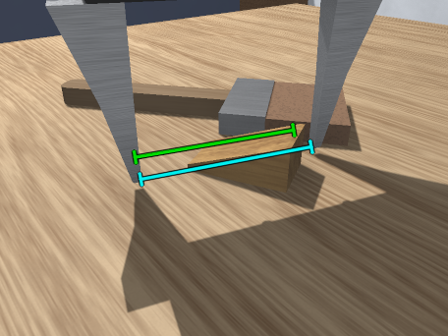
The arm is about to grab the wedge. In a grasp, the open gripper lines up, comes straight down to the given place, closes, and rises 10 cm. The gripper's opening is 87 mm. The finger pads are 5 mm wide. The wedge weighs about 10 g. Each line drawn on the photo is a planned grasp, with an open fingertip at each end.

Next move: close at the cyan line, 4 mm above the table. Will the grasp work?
Yes.
